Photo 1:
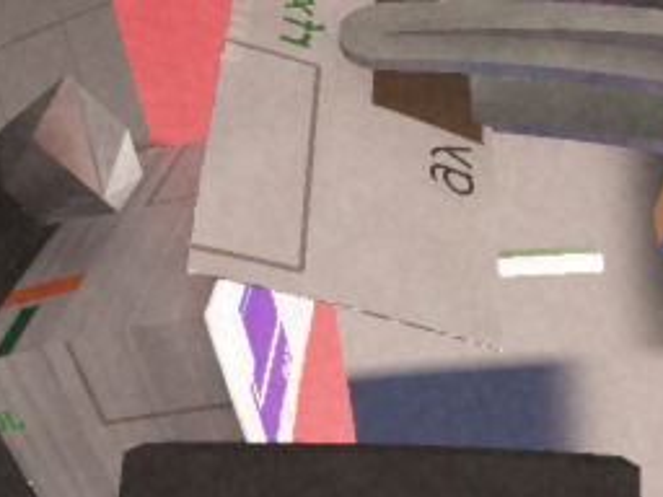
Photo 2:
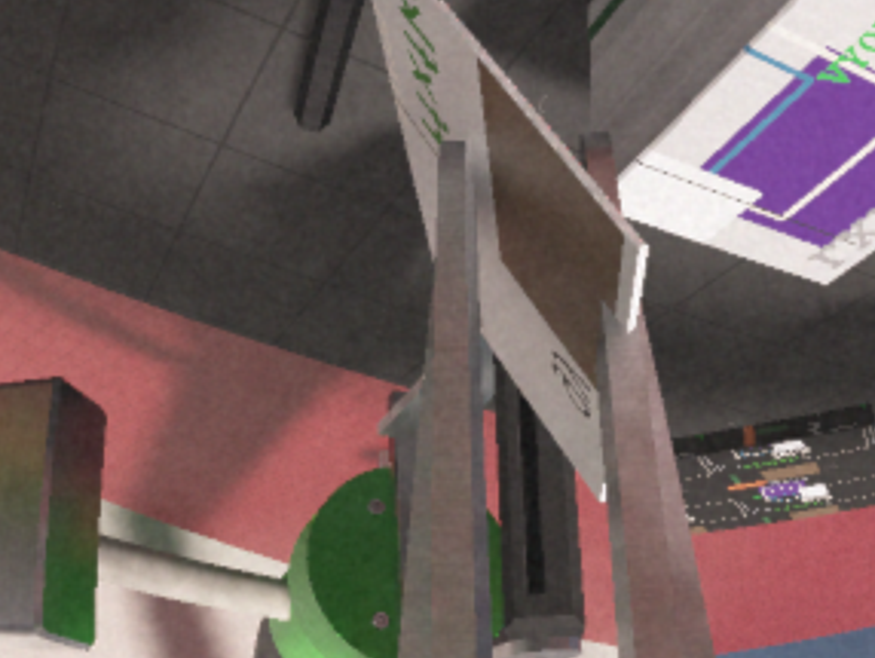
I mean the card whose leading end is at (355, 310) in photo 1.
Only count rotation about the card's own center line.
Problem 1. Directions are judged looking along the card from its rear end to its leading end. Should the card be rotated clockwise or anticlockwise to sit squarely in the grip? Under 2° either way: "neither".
Clockwise
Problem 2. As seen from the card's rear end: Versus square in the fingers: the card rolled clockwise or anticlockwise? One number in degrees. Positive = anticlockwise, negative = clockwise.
30
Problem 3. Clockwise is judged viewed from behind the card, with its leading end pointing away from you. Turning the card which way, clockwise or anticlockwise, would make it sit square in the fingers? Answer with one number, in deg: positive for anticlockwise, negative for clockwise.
-30
